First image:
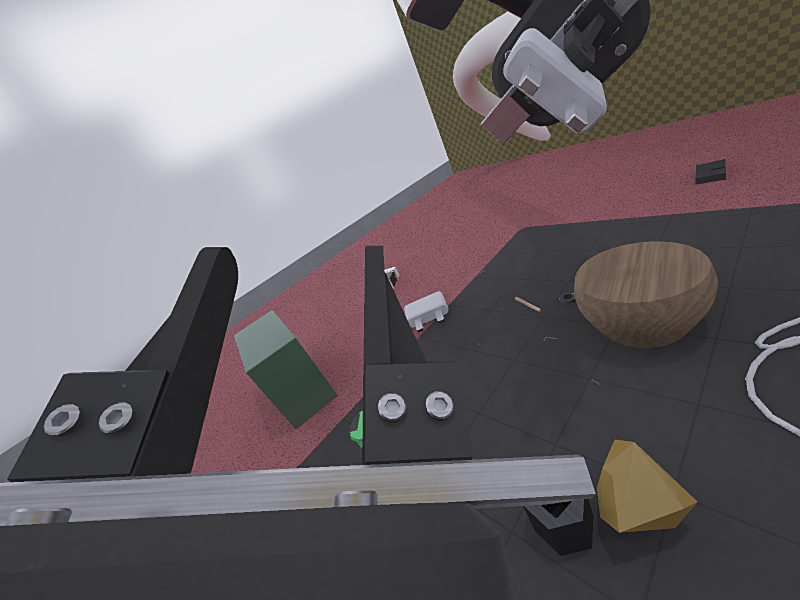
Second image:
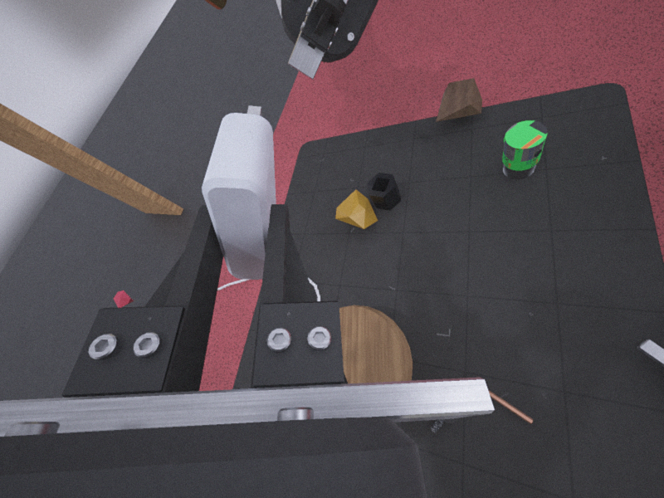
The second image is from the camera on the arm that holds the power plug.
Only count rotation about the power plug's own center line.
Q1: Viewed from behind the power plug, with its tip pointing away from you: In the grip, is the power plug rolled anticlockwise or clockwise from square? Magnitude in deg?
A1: 5 degrees clockwise
